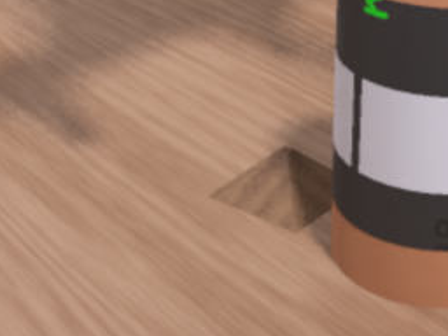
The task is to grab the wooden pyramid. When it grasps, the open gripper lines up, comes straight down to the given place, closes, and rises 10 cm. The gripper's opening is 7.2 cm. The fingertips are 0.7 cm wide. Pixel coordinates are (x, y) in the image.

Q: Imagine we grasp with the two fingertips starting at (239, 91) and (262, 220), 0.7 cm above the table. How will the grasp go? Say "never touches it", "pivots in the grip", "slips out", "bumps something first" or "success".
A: slips out
